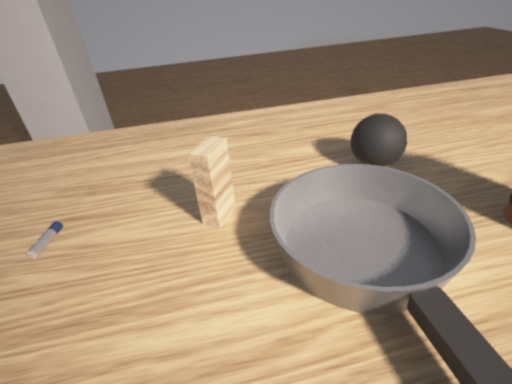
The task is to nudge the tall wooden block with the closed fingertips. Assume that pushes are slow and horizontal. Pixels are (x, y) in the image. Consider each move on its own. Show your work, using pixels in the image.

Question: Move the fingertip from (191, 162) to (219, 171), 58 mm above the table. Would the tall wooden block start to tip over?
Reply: Center of mass: (214, 183)
The push is 58 mm up, and the edge of the base is 10 mm past the center of mass.
Tipping takes table friction over about 0.2, and most tables have more.
Answer: Yes

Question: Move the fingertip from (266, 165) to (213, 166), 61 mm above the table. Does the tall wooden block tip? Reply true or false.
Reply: Center of mass: (214, 183)
The push is 61 mm up, and the edge of the base is 12 mm past the center of mass.
Tipping takes table friction over about 0.2, and most tables have more.
Answer: true
